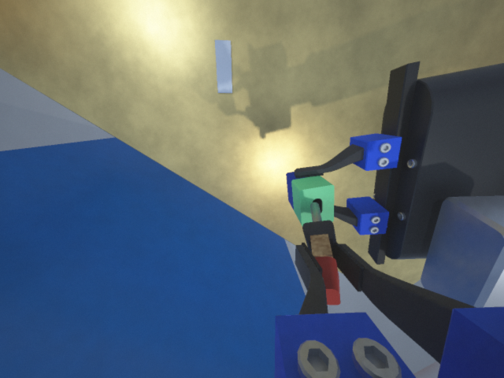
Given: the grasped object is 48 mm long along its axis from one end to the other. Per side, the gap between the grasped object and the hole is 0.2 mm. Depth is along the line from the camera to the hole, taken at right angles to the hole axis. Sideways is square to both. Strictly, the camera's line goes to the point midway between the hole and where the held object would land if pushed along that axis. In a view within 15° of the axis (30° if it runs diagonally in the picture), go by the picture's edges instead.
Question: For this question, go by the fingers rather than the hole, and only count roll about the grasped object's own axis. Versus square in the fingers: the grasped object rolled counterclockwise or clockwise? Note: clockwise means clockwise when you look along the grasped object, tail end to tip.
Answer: counterclockwise
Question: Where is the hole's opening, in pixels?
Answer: (317, 206)
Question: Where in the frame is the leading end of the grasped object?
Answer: (315, 208)
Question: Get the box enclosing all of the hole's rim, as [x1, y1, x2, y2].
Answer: [312, 199, 321, 214]
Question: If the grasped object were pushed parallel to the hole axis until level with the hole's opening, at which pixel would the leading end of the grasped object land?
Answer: (314, 207)
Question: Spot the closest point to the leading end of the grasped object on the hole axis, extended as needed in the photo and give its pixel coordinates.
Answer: (318, 208)
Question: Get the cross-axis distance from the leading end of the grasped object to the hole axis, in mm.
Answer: 2
